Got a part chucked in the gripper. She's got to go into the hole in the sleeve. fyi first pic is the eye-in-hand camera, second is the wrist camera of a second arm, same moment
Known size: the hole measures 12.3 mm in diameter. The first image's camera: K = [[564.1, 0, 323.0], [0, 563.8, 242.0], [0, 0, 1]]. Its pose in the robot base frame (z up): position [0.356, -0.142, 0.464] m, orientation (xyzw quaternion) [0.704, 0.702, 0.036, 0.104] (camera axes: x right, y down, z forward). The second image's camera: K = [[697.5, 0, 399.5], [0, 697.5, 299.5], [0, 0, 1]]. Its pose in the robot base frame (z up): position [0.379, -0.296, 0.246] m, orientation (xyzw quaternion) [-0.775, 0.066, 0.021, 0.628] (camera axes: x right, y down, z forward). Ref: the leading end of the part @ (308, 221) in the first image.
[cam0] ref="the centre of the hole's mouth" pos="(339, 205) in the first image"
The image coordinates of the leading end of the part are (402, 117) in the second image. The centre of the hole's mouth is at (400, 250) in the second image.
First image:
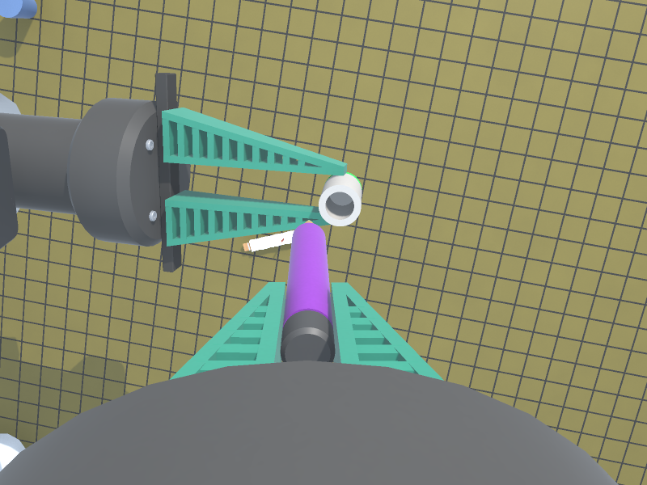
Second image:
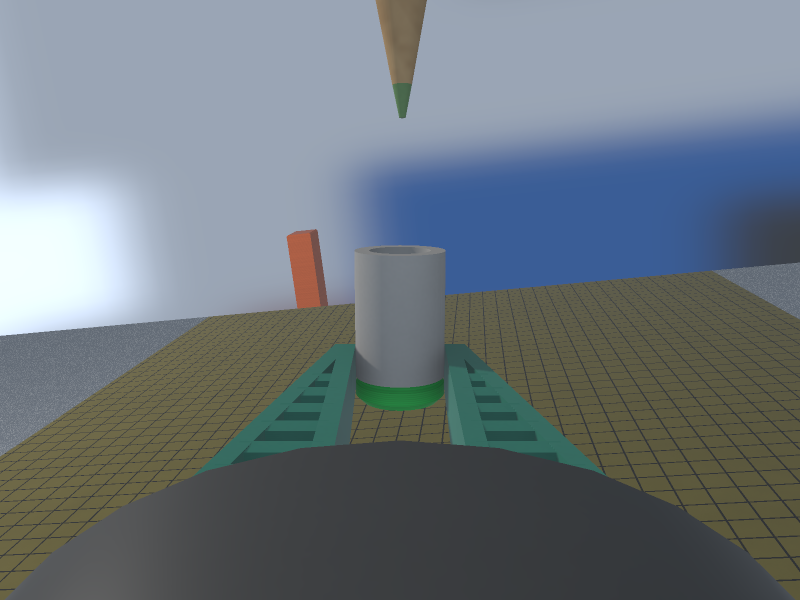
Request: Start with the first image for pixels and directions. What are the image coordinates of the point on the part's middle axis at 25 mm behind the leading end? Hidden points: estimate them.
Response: (308, 240)

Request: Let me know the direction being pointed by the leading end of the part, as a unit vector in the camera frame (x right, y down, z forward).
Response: [-0.02, -0.31, 0.95]

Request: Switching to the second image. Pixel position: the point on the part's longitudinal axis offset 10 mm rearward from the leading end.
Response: (401, 59)

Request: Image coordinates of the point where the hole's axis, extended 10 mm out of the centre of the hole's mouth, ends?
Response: (400, 199)

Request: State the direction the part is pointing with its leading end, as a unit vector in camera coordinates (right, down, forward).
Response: [0.01, 1.00, 0.09]

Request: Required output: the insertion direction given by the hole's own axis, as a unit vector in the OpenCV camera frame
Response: [0.00, 0.98, 0.19]

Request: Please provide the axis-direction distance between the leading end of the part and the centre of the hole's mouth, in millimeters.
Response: 24.9 mm

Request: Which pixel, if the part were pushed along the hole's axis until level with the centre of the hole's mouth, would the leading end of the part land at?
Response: (402, 256)

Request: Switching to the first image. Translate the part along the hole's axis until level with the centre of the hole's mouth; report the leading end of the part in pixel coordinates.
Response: (314, 205)

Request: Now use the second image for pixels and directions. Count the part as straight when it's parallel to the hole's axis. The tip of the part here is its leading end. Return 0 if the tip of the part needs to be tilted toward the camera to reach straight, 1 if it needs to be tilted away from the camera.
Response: 1

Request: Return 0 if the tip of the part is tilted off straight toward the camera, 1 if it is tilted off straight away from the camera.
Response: 0

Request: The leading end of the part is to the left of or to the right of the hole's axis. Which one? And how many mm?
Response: right, 0.5 mm

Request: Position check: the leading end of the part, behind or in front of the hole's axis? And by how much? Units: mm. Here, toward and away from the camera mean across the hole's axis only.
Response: in front, 10.7 mm

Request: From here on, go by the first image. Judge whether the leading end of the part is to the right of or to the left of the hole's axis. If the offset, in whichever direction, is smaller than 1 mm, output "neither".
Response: left

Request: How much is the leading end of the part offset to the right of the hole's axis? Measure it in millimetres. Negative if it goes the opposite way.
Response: -10.7

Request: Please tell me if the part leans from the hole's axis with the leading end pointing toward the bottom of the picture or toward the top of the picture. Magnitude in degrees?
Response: down, 0.3 degrees

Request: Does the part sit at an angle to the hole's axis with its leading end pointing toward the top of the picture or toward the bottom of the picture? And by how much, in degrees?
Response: down, 0.3 degrees

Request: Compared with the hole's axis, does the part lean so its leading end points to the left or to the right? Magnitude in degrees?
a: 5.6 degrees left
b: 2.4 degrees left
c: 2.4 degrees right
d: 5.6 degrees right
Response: a

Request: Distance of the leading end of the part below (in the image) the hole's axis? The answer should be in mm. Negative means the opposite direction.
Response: -0.1
